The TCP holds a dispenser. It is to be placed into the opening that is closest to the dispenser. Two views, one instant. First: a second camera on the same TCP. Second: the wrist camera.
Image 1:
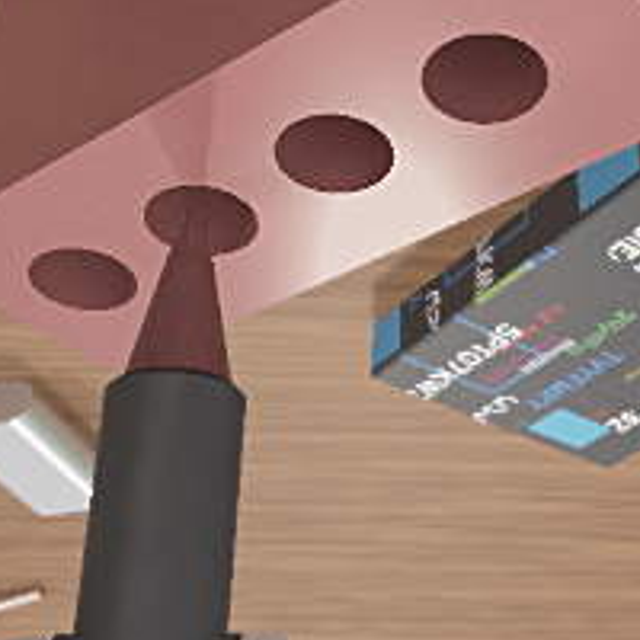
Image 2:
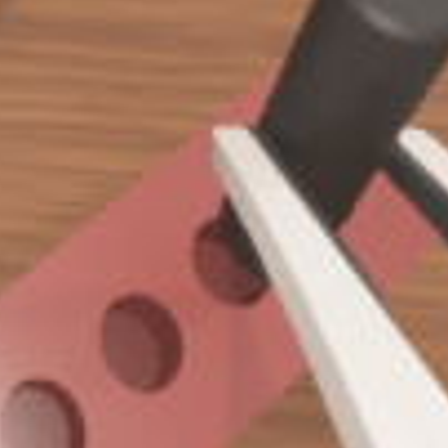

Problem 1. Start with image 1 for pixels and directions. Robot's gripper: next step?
Swing the dispenser's tail end 2° to the left and 12° nearer to the camera, pivoting on its tip. Shift the dispenser 0.8 mm to the right and 3.7 mm further from the camera. Then slide it straight in.

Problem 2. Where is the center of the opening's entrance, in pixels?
(201, 221)

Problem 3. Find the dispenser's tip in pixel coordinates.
(195, 210)

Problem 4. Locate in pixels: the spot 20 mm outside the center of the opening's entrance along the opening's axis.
(179, 372)

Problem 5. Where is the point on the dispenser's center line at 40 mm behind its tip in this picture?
(157, 579)

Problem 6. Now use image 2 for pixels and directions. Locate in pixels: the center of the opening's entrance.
(232, 260)

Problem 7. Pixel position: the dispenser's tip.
(238, 287)

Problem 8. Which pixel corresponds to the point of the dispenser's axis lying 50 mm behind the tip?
(321, 134)

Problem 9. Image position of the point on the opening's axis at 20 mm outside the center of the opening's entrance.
(265, 237)

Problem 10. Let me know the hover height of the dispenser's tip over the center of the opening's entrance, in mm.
1.5 mm

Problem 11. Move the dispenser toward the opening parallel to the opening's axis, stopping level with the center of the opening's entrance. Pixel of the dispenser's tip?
(236, 288)

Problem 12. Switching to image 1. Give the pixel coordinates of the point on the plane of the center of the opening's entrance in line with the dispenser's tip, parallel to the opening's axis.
(196, 199)
